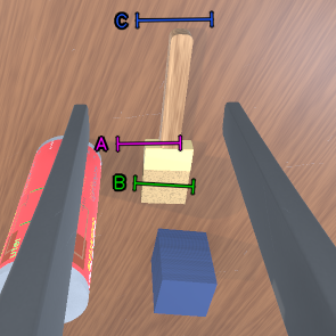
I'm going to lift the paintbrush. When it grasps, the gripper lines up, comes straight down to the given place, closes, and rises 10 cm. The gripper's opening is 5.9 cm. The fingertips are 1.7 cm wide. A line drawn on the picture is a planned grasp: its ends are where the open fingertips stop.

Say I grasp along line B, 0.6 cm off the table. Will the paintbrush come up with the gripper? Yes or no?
Yes
